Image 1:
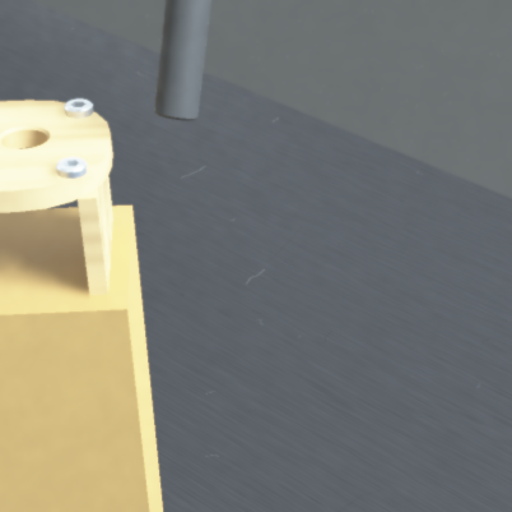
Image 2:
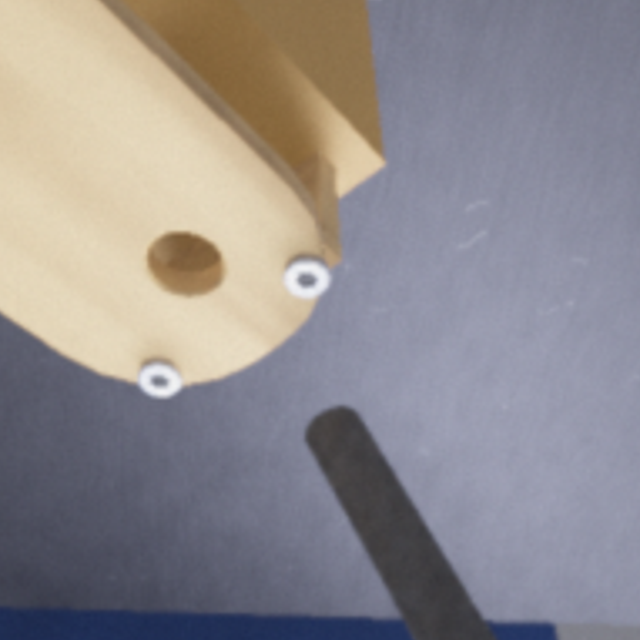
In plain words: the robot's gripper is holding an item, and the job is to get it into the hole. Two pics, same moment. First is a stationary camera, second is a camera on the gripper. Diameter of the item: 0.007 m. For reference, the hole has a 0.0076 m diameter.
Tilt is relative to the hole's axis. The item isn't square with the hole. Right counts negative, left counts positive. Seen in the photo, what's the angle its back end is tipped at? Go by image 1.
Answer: -12°

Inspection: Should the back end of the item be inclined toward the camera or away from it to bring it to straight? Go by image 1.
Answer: The back end should be inclined 16° toward the camera.

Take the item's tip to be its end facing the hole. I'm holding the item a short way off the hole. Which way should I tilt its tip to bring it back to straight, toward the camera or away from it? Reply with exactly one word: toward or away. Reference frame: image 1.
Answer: away

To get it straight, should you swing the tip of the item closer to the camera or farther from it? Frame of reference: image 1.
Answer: farther

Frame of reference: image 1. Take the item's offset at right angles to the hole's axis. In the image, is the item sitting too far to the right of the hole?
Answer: Yes

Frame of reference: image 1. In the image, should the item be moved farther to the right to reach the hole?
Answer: No

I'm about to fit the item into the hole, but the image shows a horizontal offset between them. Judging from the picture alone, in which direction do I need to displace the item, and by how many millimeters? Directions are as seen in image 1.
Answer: Left, 24.6 mm.
